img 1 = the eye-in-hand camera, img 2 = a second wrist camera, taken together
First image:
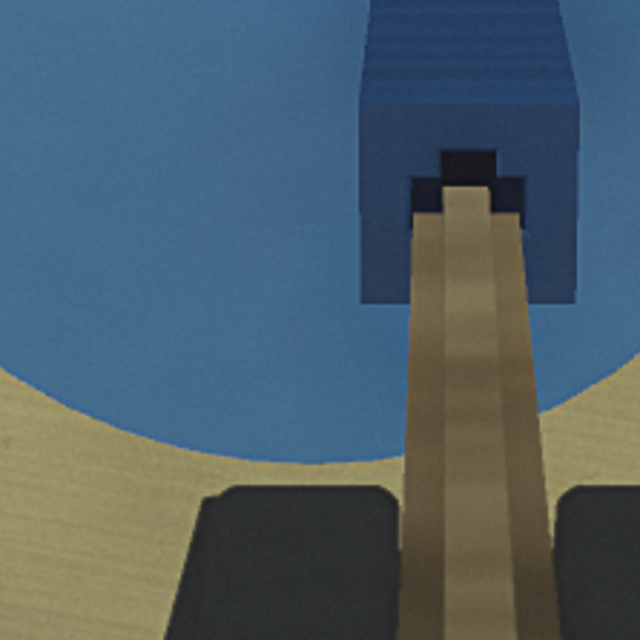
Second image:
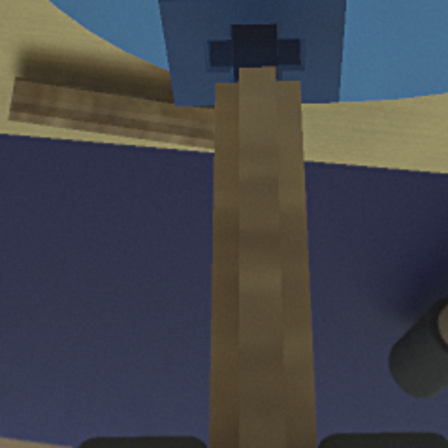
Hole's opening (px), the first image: [468, 205]
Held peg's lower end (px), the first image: [466, 234]
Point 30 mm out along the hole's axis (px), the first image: [477, 461]
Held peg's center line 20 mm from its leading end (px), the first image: [471, 400]
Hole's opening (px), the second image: [254, 55]
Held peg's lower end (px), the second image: [258, 91]
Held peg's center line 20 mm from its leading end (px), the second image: [261, 292]
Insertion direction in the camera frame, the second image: [-0.01, -0.79, 0.61]
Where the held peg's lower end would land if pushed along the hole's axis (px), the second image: [257, 55]
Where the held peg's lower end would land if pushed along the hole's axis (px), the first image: [465, 205]
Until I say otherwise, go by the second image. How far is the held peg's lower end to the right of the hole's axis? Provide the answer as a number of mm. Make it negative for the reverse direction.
0.3
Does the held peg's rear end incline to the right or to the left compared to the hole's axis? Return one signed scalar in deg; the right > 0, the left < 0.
0
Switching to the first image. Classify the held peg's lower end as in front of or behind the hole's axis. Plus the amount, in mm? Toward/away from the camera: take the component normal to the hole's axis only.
0.0 mm
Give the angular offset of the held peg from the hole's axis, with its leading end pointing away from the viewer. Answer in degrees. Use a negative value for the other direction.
0
